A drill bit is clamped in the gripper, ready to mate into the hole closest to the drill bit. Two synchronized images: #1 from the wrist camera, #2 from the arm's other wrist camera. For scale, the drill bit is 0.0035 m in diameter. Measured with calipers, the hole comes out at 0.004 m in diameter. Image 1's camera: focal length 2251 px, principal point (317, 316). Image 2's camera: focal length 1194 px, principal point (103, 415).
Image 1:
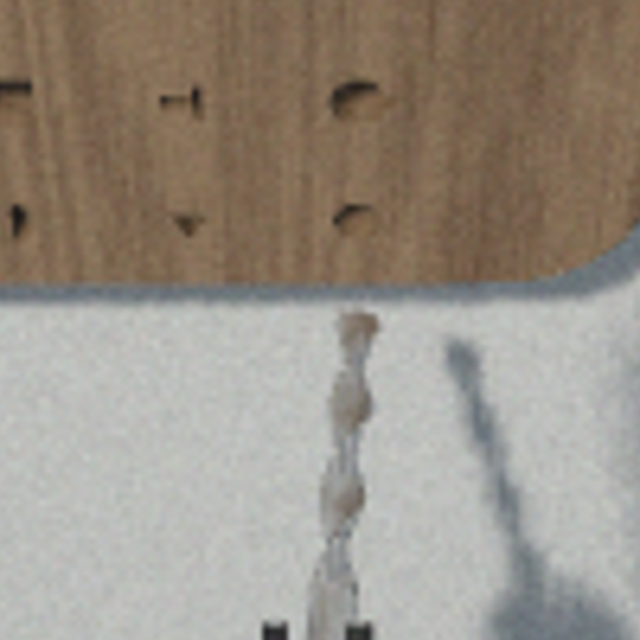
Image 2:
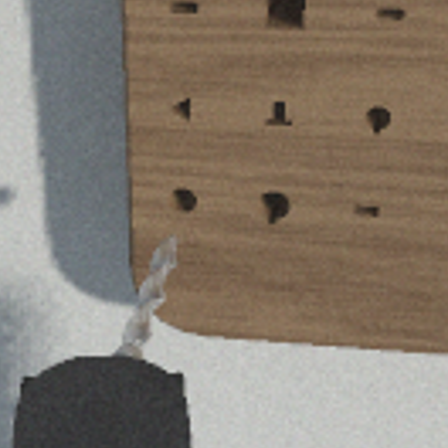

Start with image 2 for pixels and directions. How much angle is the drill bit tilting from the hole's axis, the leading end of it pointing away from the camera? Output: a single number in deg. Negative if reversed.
4.1

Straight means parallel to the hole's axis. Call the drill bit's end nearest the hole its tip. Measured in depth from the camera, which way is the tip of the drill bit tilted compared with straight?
Away from the camera

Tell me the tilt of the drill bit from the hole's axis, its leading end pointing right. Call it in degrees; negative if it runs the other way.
3.5

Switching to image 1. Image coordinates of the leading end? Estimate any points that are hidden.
(360, 317)

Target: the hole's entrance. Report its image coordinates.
(358, 221)

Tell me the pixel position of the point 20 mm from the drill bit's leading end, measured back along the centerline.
(341, 515)

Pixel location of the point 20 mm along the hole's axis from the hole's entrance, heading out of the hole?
(361, 396)

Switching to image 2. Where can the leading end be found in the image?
(171, 244)

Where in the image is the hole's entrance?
(182, 200)

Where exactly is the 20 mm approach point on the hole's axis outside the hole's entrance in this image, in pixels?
(162, 282)

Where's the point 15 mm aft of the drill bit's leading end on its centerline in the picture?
(149, 301)

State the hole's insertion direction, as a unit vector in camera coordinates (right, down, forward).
[0.18, -0.66, 0.73]

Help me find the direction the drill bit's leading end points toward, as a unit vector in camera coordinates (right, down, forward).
[0.22, -0.59, 0.77]

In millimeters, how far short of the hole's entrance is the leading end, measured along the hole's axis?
11.2 mm

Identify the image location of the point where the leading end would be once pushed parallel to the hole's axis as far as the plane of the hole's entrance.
(181, 200)

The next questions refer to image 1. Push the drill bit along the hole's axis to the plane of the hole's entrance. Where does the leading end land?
(358, 222)
